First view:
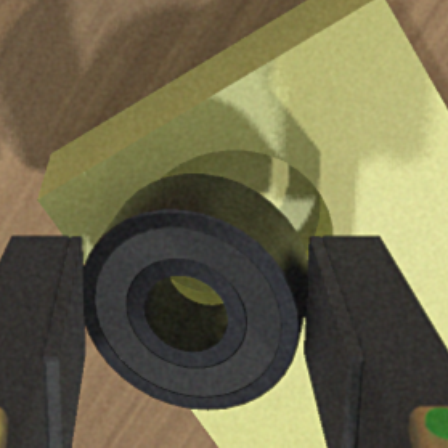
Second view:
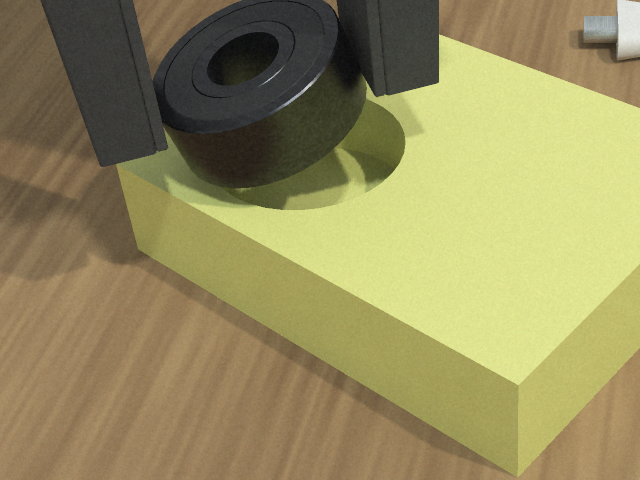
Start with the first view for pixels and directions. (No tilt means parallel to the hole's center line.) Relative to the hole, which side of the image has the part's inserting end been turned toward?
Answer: Right
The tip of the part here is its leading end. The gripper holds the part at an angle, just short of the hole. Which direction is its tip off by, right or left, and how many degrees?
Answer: Right, 16 degrees
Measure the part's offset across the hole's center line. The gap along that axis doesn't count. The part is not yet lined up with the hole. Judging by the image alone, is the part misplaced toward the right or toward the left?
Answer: Toward the left
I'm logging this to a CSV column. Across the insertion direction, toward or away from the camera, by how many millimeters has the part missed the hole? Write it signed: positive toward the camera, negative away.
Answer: 0.7
